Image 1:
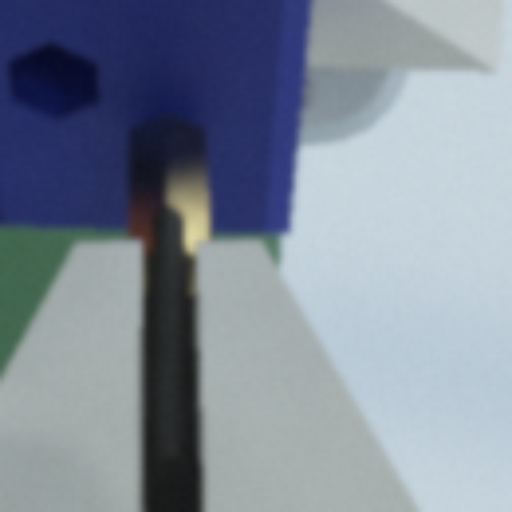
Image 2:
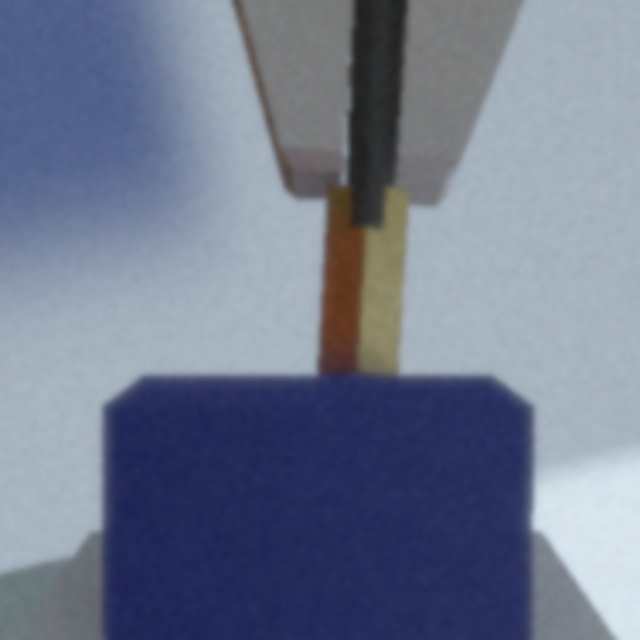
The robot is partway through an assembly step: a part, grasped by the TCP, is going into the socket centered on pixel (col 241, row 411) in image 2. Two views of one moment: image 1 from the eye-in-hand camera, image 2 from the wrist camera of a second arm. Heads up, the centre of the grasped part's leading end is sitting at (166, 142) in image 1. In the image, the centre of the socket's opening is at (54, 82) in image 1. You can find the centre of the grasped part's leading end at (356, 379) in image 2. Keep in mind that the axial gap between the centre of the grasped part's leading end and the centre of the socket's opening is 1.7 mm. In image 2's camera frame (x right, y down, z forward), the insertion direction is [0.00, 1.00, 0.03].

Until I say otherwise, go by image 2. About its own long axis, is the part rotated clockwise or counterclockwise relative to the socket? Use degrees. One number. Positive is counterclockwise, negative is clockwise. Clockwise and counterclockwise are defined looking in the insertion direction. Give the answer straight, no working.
0

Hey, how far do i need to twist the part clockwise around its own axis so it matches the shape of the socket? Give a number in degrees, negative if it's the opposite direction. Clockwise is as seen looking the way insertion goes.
0

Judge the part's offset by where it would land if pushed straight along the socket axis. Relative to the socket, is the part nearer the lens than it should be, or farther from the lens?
Nearer

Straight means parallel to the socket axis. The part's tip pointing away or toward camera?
away

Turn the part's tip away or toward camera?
toward

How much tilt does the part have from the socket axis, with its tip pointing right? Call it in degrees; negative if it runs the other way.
-3

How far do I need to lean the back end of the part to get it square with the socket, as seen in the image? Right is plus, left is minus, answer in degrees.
-3°
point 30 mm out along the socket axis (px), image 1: (9, 401)
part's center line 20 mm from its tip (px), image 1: (169, 352)
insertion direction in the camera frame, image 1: [0.06, -0.79, 0.61]
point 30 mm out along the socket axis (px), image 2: (240, 13)
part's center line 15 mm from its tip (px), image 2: (368, 170)
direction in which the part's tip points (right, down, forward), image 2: [-0.06, 1.00, 0.07]
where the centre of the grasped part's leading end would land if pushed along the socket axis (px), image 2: (356, 402)
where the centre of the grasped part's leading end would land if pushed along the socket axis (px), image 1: (167, 127)

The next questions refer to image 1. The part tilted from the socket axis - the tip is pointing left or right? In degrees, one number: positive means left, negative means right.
3

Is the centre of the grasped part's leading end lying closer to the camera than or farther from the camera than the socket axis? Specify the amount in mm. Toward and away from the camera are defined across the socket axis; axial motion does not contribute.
3.5 mm farther

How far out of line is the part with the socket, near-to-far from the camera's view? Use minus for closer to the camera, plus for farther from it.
+3.5 mm
